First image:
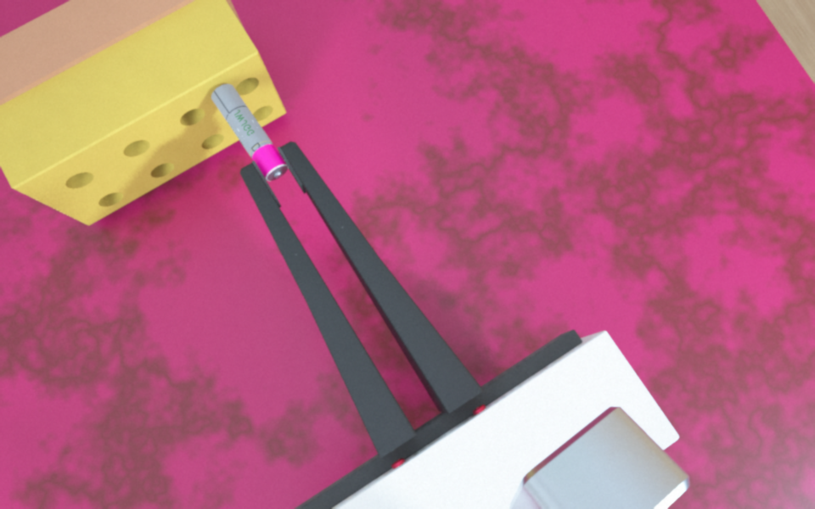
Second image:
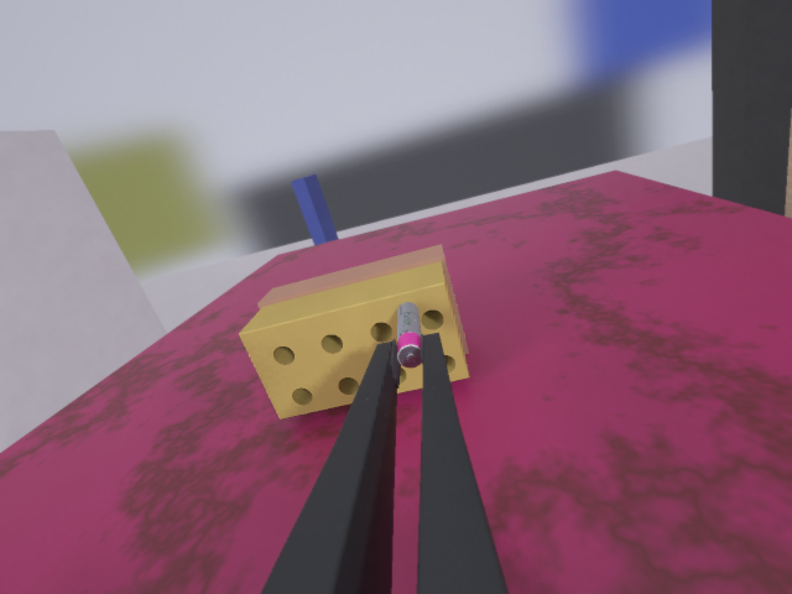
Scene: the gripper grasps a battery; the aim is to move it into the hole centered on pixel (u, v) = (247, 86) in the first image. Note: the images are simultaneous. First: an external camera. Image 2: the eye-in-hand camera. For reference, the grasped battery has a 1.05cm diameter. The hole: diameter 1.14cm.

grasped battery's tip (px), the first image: [222, 92]
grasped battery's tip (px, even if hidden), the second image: [408, 311]
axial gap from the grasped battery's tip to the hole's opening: 0.0018 m
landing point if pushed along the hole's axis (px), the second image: [408, 309]

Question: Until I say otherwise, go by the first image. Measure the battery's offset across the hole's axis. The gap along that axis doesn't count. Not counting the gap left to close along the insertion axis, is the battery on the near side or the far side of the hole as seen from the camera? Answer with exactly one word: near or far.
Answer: near

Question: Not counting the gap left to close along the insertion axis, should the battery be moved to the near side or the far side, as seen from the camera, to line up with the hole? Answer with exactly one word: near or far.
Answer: far
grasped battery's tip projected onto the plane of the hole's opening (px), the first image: [220, 88]
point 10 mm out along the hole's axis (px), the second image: [433, 329]
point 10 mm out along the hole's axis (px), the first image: [258, 104]
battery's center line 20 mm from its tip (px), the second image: [409, 329]
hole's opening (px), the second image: [432, 320]
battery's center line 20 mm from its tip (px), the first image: [247, 128]
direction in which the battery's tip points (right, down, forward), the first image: [-0.57, -0.80, 0.18]
